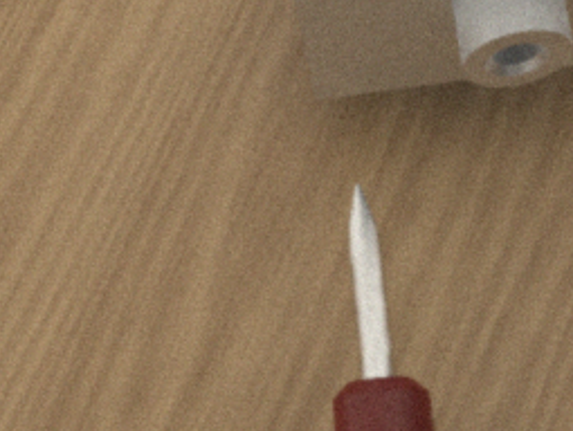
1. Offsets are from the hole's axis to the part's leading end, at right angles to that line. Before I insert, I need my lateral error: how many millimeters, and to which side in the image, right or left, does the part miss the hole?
23 mm, left
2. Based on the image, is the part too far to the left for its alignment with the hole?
Yes
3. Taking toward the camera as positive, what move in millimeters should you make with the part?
9 mm
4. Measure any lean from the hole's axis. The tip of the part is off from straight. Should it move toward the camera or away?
away
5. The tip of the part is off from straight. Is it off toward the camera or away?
toward
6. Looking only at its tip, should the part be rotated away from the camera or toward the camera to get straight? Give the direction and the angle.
Away from the camera, 3°
